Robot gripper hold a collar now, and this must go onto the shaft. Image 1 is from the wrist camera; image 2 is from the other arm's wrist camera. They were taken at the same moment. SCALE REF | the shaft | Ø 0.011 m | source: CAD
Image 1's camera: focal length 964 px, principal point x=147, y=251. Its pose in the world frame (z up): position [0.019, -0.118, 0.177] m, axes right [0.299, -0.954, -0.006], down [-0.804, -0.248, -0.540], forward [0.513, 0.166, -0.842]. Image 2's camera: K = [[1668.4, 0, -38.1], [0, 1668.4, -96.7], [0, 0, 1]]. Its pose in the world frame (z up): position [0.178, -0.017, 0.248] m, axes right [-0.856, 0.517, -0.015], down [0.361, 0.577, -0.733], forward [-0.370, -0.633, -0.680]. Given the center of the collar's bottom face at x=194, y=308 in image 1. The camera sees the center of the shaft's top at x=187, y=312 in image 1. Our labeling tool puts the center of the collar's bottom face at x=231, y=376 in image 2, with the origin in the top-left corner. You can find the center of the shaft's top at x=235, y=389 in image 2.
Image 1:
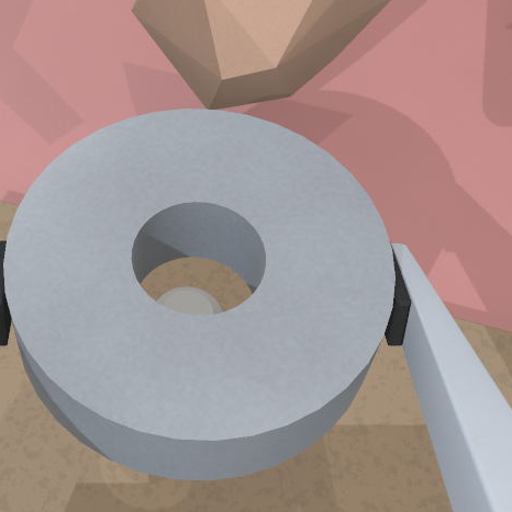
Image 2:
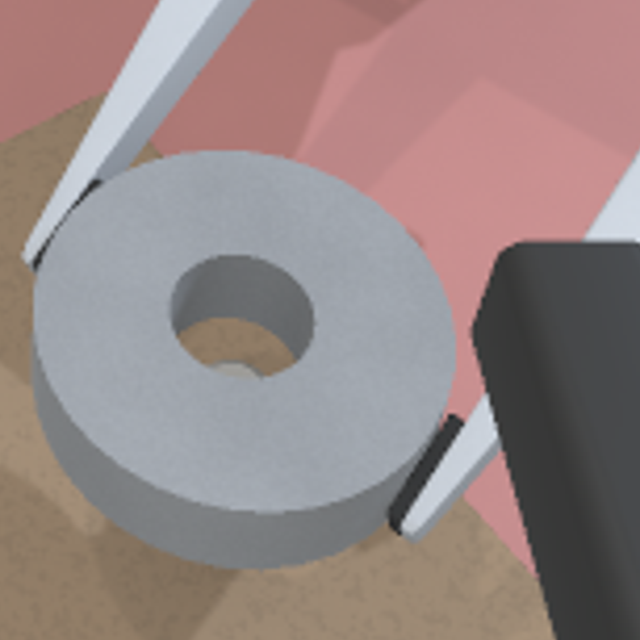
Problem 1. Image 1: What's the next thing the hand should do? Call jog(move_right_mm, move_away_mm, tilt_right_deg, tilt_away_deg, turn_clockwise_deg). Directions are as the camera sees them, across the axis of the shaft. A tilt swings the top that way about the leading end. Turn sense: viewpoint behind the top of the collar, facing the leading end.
jog(-1.0, 0.2, 0, 0, 0)
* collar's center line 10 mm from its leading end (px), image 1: x=197, y=274
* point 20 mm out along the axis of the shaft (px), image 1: x=191, y=240
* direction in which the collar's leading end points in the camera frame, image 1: [0.00, 0.54, 0.84]
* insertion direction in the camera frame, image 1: [0.01, 0.54, 0.84]
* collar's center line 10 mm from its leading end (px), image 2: x=238, y=334
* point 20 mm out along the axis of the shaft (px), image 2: x=250, y=303
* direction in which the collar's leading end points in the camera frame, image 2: [0.02, 0.73, 0.68]
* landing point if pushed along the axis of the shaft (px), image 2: x=230, y=383
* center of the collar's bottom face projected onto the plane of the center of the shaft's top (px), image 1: x=193, y=314
